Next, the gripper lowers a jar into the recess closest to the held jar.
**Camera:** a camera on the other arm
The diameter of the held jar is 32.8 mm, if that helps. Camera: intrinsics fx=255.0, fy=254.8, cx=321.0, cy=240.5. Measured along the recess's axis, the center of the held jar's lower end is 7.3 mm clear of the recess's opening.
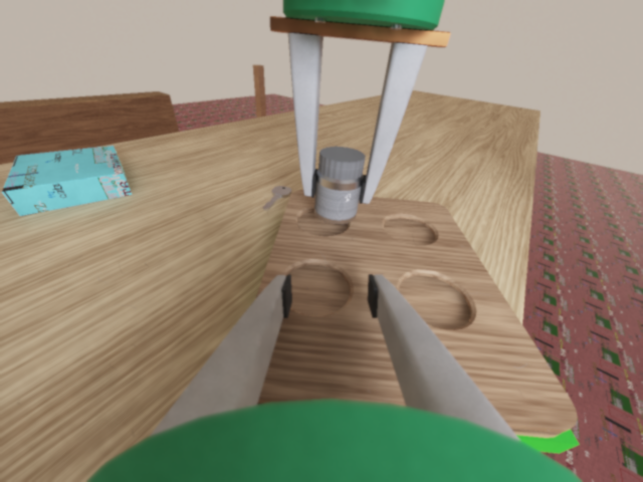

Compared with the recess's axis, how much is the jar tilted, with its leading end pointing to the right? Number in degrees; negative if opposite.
0

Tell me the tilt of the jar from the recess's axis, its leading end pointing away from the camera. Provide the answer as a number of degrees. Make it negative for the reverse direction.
0

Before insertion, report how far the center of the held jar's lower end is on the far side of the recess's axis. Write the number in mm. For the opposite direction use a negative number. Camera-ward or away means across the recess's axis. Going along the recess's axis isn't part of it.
-2.0
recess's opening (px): x=322, y=219
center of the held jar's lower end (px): x=334, y=214
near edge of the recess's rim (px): x=320, y=234
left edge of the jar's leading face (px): x=316, y=212
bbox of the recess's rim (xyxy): [297, 206, 348, 234]
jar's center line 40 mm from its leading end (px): x=341, y=165
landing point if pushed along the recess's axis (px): x=333, y=222
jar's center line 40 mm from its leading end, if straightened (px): x=341, y=165
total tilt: 0 deg
